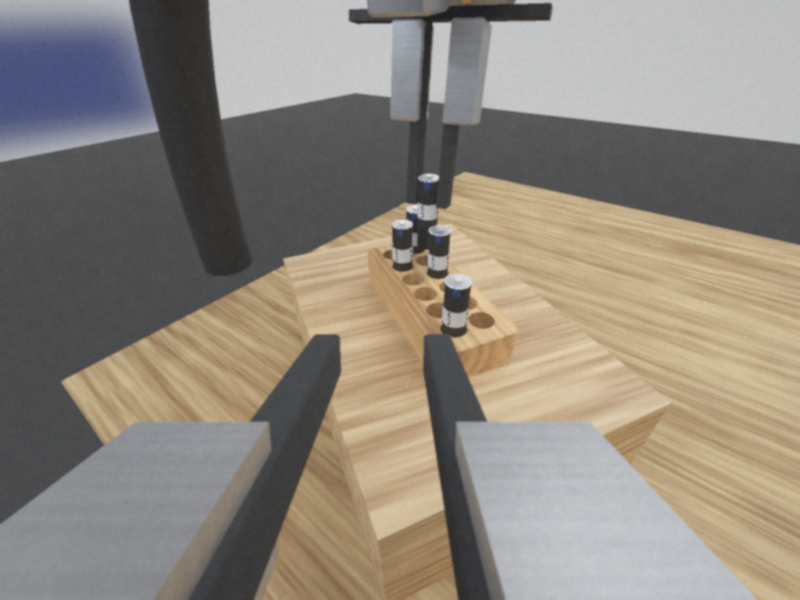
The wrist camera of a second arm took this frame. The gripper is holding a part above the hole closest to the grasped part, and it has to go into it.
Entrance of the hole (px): [425, 260]
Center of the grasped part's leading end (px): [426, 245]
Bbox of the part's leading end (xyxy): [417, 240, 436, 250]
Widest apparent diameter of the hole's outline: 21 px
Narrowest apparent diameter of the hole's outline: 11 px
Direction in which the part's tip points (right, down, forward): [0.01, 0.80, 0.60]
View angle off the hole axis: 59.1°
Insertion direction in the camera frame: [0.02, 0.80, 0.60]
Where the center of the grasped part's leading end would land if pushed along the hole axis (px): [426, 259]
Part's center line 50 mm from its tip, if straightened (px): [428, 177]
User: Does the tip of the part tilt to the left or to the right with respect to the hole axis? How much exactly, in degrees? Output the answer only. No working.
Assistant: Left, 0.3°
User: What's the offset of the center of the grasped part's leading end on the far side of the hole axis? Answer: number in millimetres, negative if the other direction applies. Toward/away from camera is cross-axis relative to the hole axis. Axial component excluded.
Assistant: +1.7
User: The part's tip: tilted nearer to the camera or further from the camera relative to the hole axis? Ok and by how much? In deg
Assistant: Nearer, 0.2°
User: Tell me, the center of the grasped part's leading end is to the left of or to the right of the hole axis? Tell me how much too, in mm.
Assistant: Right, 0.3 mm
